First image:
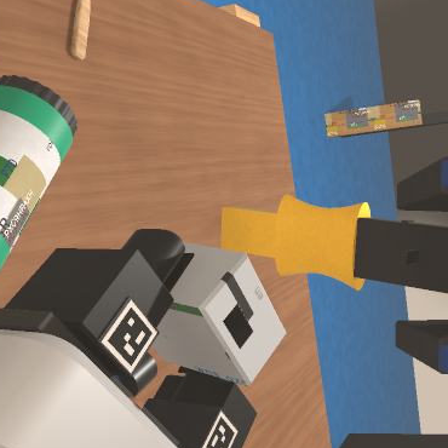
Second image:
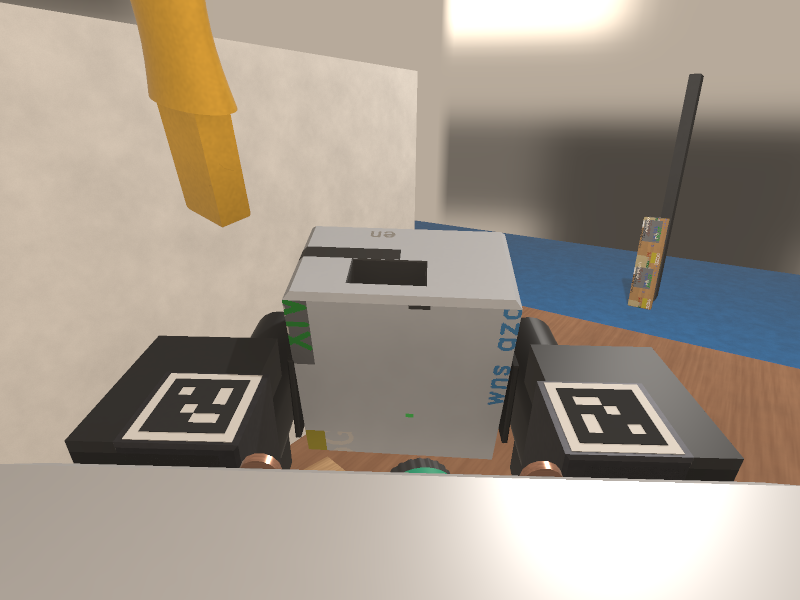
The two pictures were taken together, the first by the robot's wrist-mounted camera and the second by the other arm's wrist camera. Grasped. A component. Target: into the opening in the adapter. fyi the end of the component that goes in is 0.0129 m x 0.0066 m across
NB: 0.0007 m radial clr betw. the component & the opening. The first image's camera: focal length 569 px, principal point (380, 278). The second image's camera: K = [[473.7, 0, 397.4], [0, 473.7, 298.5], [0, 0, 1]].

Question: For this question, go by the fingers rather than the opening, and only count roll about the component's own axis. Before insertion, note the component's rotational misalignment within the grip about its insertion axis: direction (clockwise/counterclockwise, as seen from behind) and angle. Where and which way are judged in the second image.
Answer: Counterclockwise, 6.0°
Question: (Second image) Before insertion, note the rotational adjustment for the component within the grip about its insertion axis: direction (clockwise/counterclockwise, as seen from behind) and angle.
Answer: Clockwise, 6.0°
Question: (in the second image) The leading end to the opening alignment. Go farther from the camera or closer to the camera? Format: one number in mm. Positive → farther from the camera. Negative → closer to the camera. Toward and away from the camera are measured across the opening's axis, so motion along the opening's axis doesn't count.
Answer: -21.3
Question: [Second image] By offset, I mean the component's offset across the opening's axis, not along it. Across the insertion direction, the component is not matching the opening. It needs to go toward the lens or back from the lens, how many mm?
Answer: Toward the lens, 21.3 mm.
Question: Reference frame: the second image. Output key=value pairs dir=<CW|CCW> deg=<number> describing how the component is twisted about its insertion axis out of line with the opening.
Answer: dir=CW deg=36.9
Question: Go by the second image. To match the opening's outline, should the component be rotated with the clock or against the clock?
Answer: against
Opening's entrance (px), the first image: (238, 326)
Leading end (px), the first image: (228, 227)
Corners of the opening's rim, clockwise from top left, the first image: (237, 304), (252, 331), (240, 348), (223, 321)
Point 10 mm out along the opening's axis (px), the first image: (261, 332)
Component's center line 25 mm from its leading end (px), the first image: (294, 236)
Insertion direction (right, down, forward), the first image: [-0.88, -0.15, 0.45]
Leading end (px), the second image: (218, 212)
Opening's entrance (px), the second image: (387, 271)
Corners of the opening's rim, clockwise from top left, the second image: (353, 258), (426, 261), (425, 285), (346, 282)
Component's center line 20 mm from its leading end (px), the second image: (193, 110)
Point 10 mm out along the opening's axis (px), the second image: (387, 224)
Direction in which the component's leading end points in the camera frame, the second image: [0.00, 0.80, 0.60]
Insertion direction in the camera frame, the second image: [0.00, 0.80, 0.60]
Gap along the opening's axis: 5.2 mm
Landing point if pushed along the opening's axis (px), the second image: (224, 234)
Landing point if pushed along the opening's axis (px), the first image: (216, 225)
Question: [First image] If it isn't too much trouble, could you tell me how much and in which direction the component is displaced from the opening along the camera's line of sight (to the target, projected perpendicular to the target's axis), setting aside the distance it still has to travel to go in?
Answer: 20.7 mm toward the camera
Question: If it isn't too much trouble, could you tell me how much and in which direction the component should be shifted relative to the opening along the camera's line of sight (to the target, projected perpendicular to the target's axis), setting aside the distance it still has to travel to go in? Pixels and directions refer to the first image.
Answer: 20.7 mm away from the camera
